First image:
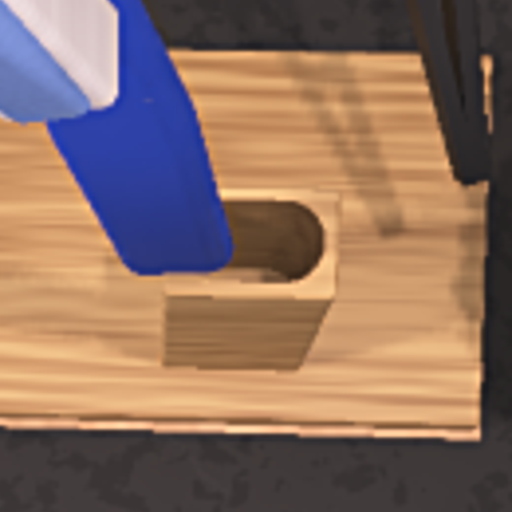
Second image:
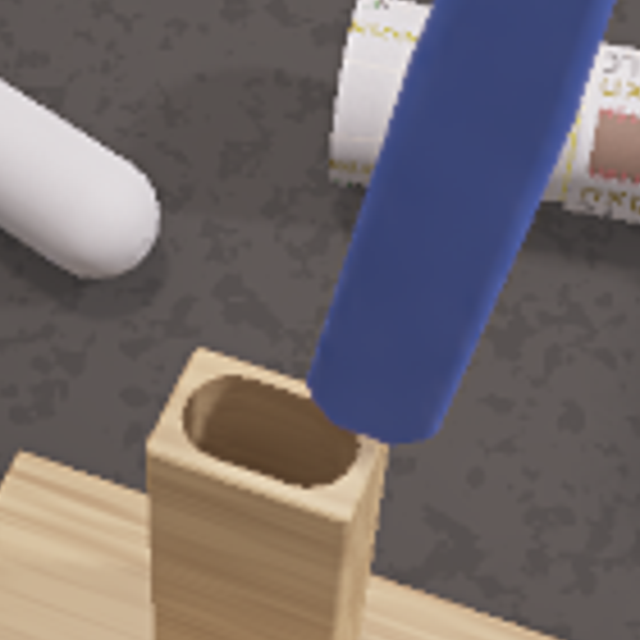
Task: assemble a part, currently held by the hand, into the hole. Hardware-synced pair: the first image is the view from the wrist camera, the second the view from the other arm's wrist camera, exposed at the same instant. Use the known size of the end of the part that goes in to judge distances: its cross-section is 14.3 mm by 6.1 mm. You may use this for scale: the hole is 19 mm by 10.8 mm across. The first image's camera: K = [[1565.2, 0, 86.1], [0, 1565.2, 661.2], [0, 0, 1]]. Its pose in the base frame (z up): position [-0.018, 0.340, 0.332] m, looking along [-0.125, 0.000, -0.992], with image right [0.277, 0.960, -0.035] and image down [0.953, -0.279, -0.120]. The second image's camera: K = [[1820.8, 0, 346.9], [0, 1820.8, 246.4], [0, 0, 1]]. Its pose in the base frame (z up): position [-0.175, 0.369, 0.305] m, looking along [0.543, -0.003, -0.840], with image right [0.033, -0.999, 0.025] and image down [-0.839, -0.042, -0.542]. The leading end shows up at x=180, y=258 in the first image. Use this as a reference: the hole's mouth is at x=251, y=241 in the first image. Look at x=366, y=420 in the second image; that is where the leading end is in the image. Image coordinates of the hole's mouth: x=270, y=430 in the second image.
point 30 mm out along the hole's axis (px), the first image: x=269, y=166
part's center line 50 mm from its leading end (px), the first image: x=123, y=125
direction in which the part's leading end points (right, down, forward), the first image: [0.17, 0.00, 0.99]
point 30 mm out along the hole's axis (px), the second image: x=280, y=248
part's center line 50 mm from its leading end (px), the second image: x=487, y=103
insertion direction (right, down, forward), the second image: [-0.06, 0.63, 0.78]
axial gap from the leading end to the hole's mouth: 0.3 cm
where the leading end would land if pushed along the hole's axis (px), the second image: x=364, y=435
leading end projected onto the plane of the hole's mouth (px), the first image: x=179, y=263
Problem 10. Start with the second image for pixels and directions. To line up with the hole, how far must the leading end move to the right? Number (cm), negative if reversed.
-1.0
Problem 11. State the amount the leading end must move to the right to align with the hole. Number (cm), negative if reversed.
-1.0
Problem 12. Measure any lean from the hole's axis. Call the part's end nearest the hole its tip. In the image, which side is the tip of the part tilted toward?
Left
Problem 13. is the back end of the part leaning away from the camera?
no
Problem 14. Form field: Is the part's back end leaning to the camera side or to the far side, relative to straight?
The back end leans 1.5° to the camera side.
